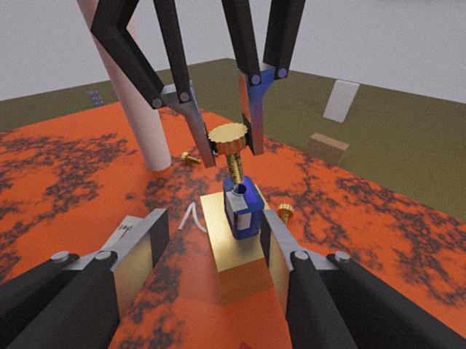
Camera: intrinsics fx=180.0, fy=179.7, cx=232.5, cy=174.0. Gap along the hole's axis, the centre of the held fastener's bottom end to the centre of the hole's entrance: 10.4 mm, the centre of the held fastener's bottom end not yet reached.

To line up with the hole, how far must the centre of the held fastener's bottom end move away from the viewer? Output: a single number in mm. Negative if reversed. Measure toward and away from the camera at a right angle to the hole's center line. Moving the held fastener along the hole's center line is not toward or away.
-1.0
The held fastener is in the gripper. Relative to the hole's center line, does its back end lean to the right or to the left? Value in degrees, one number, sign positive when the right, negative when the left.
-11
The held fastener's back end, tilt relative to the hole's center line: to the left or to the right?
left
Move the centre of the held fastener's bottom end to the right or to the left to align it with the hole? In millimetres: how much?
2.0 mm right
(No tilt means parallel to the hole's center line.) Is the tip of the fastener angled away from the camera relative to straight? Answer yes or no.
no
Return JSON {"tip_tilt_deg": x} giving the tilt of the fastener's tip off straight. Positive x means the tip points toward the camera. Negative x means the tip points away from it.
{"tip_tilt_deg": 2}
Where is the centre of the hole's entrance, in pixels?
(239, 188)
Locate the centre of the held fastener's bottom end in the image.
(237, 179)
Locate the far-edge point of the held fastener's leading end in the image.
(238, 175)
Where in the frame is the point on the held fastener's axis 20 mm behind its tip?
(234, 161)
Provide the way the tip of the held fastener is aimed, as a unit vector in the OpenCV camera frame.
[0.18, 0.76, 0.62]
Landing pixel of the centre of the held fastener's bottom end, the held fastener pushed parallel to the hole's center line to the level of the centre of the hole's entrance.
(237, 188)
